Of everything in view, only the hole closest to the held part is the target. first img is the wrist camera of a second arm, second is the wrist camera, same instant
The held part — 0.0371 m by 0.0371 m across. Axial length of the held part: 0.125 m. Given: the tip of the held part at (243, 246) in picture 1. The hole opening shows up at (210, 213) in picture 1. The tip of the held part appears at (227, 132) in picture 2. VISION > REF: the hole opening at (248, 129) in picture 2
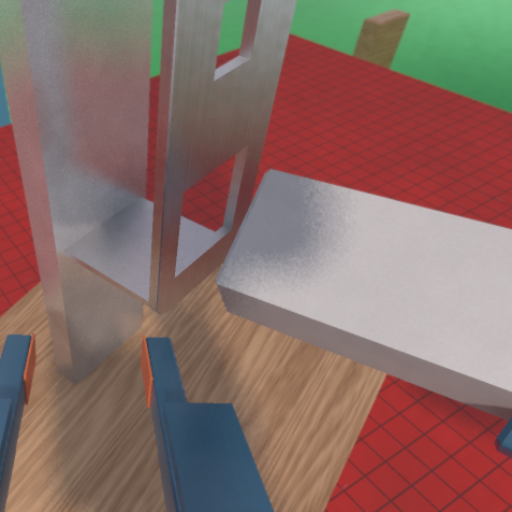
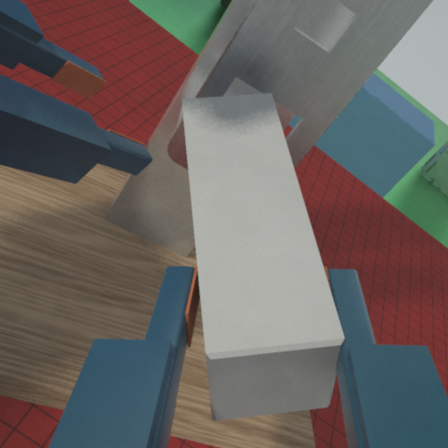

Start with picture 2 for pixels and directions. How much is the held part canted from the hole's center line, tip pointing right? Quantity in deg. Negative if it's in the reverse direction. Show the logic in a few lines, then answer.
Tip at (227, 132)
50 mm back along its center line: (241, 209)
If it were straight, that would be at (219, 198)
The difference has a component of 23.4 px right
At about 2.69 px/mm, that's 23.4 / 2.69 = 8.7 mm
Its back end leans asin(8.7 / 50) = 10° that way, so its tip points left
Final answer: -10

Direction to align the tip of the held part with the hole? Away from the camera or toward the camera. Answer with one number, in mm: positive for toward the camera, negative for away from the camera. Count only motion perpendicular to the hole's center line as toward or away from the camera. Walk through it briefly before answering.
Picture 2: tip at (227, 132), hole at (248, 129)
Picture 1: tip at (243, 246), hole at (210, 213)
Let g be the gap along the axis, d the offset away from picture 2's camera, and s the offset to the right in picture 2
s ≈ -9.2 mm
In picture 2 it looks 1.9 mm out along the axis: 0.47 g + 0.88 d + 0.03 s = 1.9
In picture 1 it looks 14.3 mm out along the axis: 0.92 g + 0.37 d + 0.16 s = 14.3
Solving: g = 20.6 mm, d = -8.5 mm
Final answer: -8.5

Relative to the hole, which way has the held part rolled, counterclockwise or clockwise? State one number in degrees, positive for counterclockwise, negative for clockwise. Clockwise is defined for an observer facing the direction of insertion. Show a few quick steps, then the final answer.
Across its tip, its midline runs from (187, 135) to (267, 129)
Matched to the hole, that would run from (192, 116) to (260, 147)
So it's rolled about 33° counterclockwise
Final answer: 33

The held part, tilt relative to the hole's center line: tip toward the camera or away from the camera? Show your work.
If it were straight, the held part would be seen about 29° from end-on
It's seen about 35° from end-on
Its back end leans 35 - 29 = 6° away from the camera, so its tip points toward the camera
Final answer: toward

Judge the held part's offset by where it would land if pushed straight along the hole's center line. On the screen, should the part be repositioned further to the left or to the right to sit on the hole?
It should be repositioned further to the right.

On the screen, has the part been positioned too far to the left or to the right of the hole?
It has been positioned too far to the left.
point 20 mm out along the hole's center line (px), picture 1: (259, 235)
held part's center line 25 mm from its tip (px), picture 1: (322, 272)
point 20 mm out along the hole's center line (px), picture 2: (246, 150)
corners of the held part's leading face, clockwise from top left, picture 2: (184, 99), (268, 94), (265, 161), (190, 167)
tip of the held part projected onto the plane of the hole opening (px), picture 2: (230, 110)
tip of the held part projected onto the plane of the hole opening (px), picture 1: (191, 221)

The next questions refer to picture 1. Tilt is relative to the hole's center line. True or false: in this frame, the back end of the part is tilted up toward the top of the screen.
True

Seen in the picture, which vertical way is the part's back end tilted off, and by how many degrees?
Up, 7°
